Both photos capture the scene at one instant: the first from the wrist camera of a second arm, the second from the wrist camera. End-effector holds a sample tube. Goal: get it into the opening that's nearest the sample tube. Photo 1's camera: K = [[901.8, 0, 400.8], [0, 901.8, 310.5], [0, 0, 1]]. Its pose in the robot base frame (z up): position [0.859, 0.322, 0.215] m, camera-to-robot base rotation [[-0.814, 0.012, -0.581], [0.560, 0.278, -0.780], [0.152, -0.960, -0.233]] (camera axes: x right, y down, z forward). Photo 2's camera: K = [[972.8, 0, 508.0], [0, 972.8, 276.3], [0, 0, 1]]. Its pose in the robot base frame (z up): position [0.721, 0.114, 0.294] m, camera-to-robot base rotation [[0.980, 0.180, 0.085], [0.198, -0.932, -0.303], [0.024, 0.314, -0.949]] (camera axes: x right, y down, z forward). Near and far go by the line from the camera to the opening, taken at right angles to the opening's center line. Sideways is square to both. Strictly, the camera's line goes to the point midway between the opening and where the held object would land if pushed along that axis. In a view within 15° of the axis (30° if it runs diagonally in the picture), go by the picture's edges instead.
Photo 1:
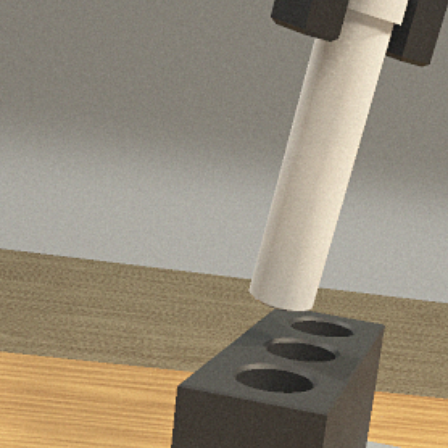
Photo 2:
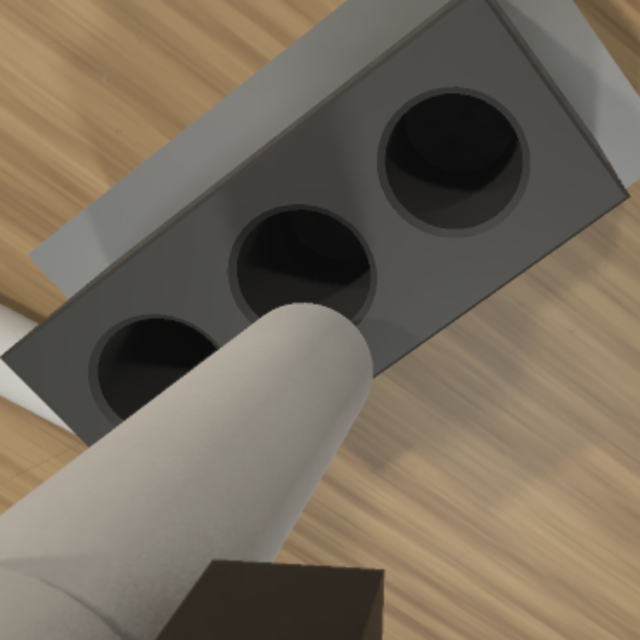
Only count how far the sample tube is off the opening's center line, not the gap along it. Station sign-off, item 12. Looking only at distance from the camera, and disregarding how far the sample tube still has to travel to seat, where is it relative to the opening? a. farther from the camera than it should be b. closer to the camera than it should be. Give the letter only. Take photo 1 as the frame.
a

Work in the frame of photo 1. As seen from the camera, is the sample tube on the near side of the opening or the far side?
far

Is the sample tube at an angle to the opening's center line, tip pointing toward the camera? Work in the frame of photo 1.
No

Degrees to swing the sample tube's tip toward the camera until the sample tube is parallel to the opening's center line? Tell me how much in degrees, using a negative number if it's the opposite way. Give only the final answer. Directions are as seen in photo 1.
+5

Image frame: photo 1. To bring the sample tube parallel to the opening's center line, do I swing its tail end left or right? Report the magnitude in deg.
Left, 8°

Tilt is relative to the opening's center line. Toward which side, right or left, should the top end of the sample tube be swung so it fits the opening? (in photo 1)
left

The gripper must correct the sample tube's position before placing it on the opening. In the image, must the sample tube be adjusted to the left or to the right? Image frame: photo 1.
To the right

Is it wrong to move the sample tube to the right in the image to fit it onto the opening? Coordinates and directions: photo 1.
No
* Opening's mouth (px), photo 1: (301, 349)
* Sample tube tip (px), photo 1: (280, 300)
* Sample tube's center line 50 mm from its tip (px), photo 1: (316, 169)
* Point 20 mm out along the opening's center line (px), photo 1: (308, 296)
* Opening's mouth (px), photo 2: (302, 276)
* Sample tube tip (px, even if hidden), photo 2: (306, 368)
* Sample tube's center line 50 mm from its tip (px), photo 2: (216, 470)
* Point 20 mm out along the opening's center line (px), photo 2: (281, 313)
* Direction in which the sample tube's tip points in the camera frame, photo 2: [0.02, -0.17, 0.99]
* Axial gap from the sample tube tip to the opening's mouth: 15.5 mm
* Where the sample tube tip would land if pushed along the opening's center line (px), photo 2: (320, 335)
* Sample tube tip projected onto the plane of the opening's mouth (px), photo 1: (275, 340)
